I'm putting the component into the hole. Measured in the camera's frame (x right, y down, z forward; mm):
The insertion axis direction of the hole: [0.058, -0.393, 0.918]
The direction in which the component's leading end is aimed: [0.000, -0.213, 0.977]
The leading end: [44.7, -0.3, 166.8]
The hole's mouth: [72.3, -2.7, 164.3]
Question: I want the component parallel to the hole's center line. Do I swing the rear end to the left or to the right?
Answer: Left

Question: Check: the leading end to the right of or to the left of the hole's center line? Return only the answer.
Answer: Left

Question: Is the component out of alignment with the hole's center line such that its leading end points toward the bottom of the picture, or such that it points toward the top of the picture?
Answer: Down
